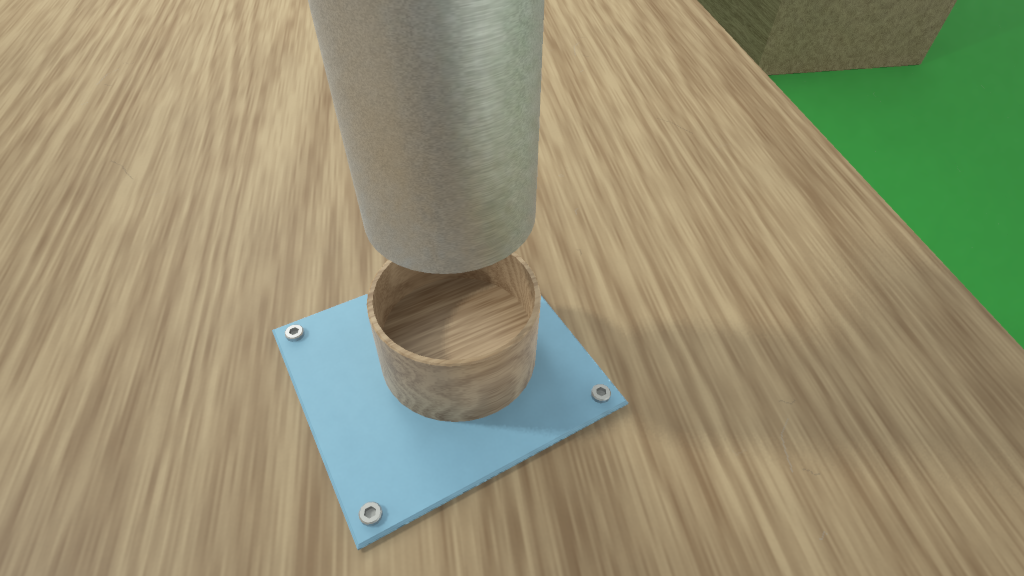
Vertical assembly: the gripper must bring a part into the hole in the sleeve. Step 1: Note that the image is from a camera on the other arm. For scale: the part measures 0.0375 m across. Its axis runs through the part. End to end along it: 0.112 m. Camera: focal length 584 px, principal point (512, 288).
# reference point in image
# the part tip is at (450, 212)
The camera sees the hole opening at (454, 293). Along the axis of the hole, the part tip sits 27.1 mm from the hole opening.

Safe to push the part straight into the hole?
Yes. It's lined up and straight, so guide it straight in.
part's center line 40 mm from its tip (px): (432, 29)
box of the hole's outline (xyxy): [372, 238, 534, 359]
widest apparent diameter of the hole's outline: 162 px
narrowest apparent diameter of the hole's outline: 121 px
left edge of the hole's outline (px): (372, 299)
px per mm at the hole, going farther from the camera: 2.9
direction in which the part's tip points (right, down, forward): [0.00, 0.67, 0.74]
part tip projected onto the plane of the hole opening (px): (456, 294)
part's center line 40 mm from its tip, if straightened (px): (437, 30)
